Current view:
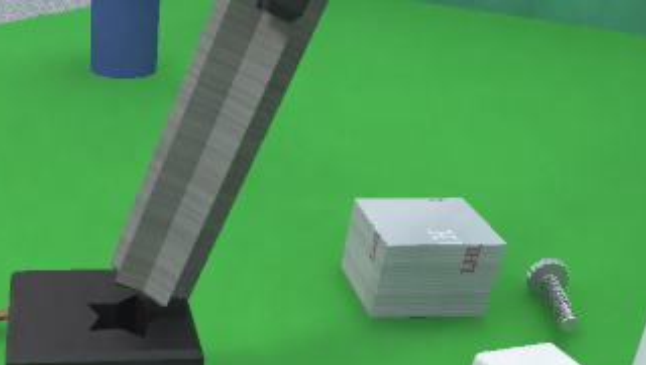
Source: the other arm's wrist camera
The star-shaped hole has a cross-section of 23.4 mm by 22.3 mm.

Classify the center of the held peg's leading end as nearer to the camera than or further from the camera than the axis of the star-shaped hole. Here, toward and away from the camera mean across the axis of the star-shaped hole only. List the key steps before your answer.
Bottom at [145, 287], star-shaped hole at [125, 315]
Gap along the axis ≈ 4.4 mm
Pushed straight in, it lands at [145, 302]
Its miss has a component of 13.3 px further from the camera
Scale that way ≈ 1.86 px/mm
Offset = 13.3 / 1.86 = 7.2 mm
Answer: further

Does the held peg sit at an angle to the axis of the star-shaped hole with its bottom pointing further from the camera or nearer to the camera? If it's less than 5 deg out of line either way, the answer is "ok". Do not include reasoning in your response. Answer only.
nearer

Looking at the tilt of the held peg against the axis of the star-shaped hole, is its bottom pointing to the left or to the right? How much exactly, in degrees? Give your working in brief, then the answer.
Bottom at [145, 287]
50 mm back along its center line: [231, 90]
If it were straight, that would be at [152, 77]
The difference has a component of 80.8 px to the right
At about 4.49 px/mm, that's 80.8 / 4.49 = 18.0 mm
Its top leans asin(18.0 / 50) = 21° that way, so its bottom points to the left
Answer: left, 21 deg
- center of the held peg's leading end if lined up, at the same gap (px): [126, 300]
